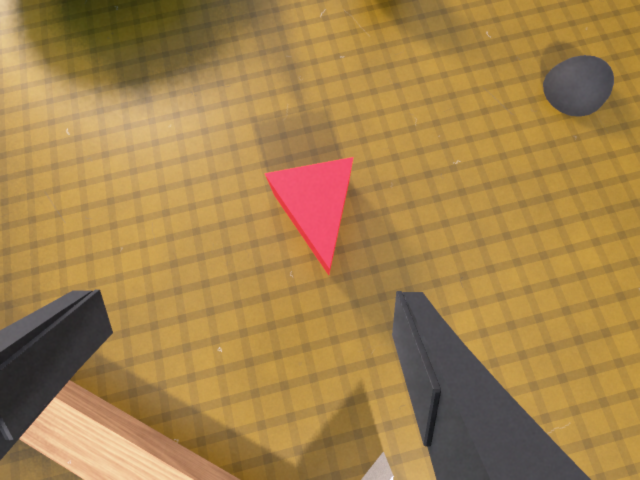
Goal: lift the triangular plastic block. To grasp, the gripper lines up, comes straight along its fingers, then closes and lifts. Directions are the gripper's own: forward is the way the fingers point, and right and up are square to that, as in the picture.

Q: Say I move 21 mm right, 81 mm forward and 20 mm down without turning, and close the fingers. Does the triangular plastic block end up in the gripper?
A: Yes.

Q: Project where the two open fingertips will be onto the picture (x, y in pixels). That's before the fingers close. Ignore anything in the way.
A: (243, 257) and (400, 257)

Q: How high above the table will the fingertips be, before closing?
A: 18 mm

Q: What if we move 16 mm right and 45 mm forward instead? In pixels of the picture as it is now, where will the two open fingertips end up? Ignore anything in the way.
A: (207, 251) and (410, 251)

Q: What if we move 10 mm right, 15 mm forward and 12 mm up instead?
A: (154, 254) and (417, 255)

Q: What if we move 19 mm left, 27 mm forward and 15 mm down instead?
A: (111, 304) and (329, 305)

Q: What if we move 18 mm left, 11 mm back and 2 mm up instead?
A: (16, 329) and (335, 331)

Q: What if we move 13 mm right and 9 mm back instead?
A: (133, 331) and (449, 333)

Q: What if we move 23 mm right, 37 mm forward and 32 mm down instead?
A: (228, 323) and (424, 325)

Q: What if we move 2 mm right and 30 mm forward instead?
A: (159, 266) and (383, 267)
